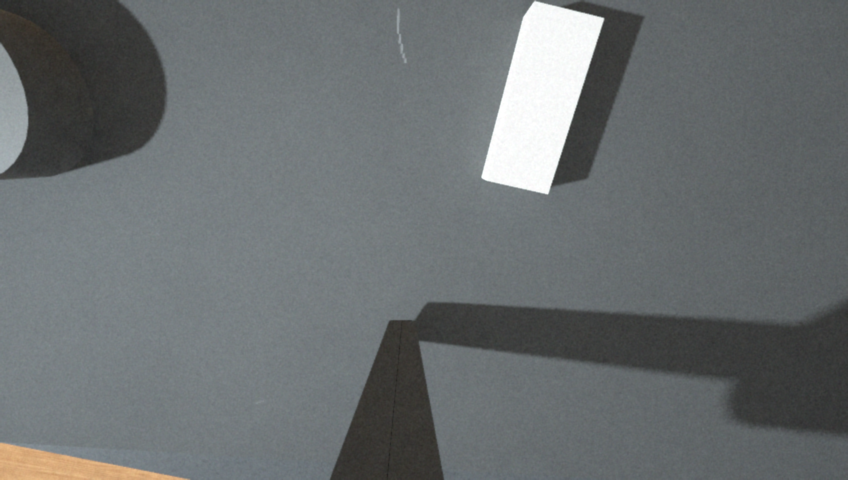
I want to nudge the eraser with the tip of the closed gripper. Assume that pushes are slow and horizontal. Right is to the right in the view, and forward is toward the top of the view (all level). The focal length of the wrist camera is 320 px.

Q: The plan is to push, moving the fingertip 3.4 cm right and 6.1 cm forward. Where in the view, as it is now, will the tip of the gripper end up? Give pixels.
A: [499, 172]

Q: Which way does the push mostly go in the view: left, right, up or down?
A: up

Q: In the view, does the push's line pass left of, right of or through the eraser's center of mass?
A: Through it

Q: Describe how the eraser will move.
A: It slides along with almost no turn.

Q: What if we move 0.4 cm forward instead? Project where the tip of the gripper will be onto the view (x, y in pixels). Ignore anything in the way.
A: [403, 320]

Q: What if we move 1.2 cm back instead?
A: [403, 356]

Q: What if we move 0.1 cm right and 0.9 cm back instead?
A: [405, 350]
